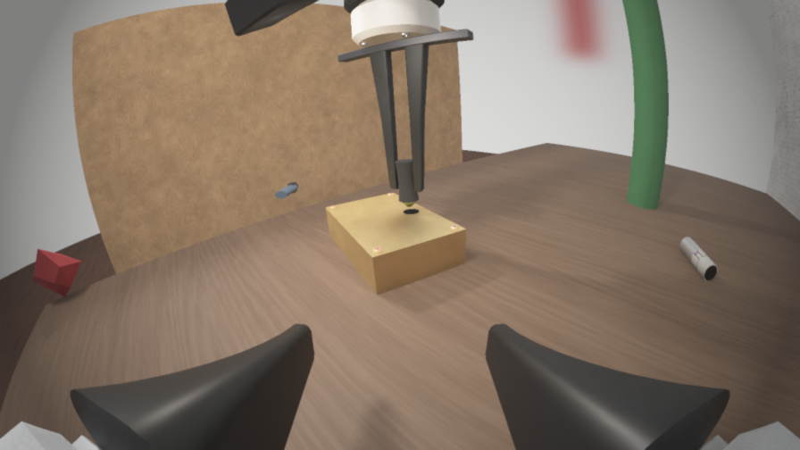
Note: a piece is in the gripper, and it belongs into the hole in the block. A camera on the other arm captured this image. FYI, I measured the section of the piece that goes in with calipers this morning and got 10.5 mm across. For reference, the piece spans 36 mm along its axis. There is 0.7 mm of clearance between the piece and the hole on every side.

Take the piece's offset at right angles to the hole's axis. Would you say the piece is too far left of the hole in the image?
Yes
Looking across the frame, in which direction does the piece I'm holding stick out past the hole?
To the left.
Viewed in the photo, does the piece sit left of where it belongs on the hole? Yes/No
Yes
